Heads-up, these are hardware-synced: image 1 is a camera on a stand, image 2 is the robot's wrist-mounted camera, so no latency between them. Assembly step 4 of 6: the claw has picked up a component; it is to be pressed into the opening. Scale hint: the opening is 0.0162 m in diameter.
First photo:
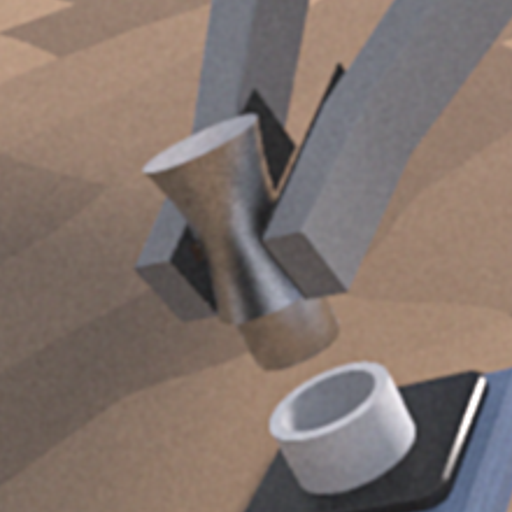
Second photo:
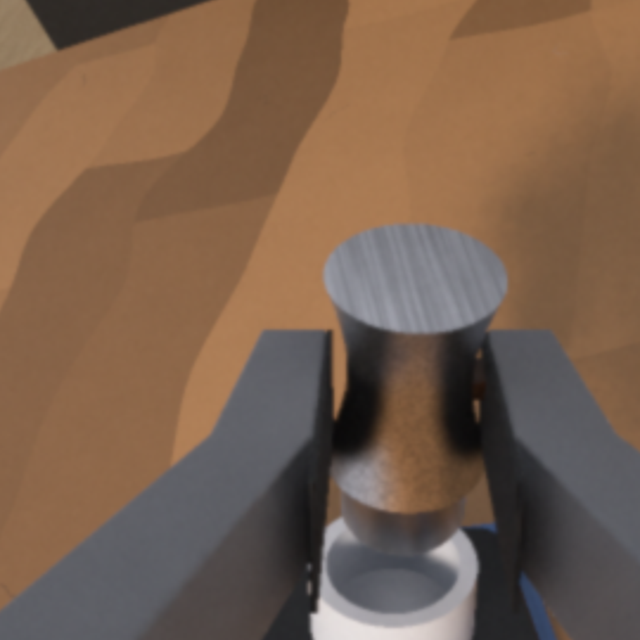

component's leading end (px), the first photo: [299, 347]
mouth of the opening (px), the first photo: [328, 400]
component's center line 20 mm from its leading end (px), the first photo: [241, 229]
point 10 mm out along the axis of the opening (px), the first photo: [300, 346]
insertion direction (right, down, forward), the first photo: [0.40, 0.76, 0.51]
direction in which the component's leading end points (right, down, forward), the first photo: [0.39, 0.81, 0.45]
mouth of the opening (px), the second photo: [392, 562]
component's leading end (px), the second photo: [402, 510]
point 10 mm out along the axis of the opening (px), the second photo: [393, 501]
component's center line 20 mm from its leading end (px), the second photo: [409, 380]
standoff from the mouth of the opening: 9.4 mm
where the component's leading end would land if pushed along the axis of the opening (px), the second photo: [401, 568]
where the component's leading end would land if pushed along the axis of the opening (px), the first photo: [325, 397]

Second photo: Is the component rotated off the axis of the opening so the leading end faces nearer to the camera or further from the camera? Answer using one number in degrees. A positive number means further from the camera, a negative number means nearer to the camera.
4

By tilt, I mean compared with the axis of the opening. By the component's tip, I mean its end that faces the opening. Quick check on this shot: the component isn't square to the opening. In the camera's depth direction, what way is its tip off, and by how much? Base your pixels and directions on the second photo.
Away from the camera, 4°

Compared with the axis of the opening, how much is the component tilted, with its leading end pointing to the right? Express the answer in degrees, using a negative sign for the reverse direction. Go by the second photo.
-2

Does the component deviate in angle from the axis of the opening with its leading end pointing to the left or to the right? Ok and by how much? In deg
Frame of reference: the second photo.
2° left

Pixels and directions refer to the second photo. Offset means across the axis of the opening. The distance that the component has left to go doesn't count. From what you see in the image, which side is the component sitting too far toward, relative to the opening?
The right

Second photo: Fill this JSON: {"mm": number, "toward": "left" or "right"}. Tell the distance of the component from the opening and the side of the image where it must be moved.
{"mm": 1.0, "toward": "left"}

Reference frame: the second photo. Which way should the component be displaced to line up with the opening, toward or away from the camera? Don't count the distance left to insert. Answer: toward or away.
away

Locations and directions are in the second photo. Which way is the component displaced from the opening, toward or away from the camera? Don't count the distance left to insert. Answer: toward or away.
toward
